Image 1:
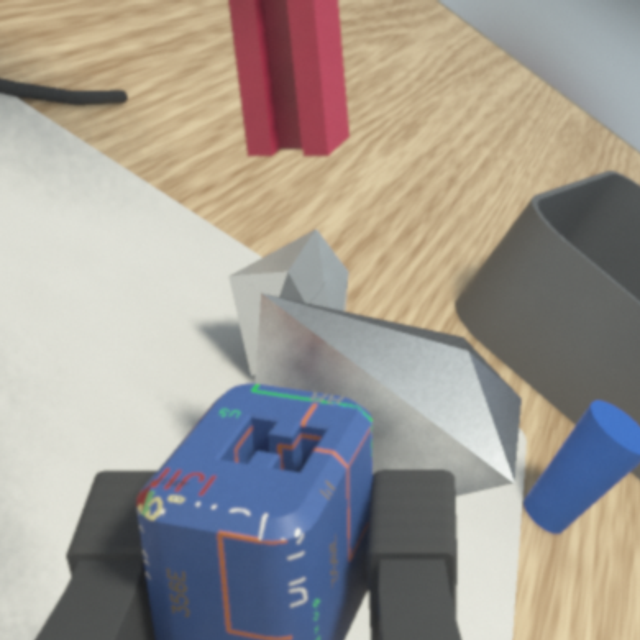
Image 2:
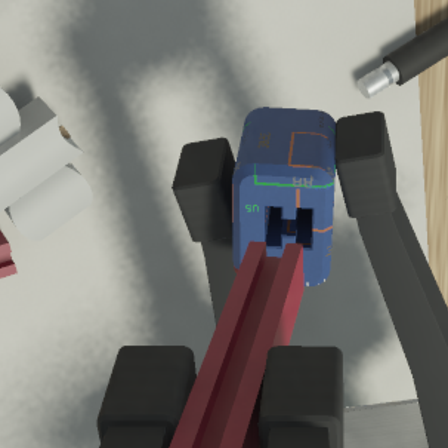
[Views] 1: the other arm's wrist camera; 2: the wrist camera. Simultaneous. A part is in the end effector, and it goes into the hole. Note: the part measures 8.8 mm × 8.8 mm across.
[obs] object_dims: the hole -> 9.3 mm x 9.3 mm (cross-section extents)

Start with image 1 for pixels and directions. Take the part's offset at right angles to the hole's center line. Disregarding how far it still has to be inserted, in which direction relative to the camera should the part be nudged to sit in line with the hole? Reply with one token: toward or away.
toward
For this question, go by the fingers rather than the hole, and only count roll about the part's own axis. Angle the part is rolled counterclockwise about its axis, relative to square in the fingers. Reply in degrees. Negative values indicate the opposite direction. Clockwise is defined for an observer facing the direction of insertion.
0
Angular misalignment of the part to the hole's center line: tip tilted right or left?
Right
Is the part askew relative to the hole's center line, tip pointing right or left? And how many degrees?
Right, 4 degrees
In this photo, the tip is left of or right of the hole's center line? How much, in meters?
Right, 0.0044 m
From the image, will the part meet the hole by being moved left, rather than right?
Yes
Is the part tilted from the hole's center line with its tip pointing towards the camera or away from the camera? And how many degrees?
Towards, 6 degrees
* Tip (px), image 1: (299, 146)
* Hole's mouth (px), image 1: (273, 441)
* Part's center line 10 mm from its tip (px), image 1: (289, 49)
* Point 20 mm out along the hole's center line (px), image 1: (264, 278)
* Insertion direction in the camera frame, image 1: [-0.03, 0.85, 0.52]
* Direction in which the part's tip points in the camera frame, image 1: [0.05, 0.90, 0.44]
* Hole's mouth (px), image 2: (288, 228)
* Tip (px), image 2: (277, 265)
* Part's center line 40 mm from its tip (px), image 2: (226, 417)
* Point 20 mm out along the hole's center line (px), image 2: (281, 288)
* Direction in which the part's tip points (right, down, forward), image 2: [0.10, -0.52, 0.85]
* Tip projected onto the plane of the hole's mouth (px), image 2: (288, 174)
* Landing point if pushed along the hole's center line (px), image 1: (309, 388)
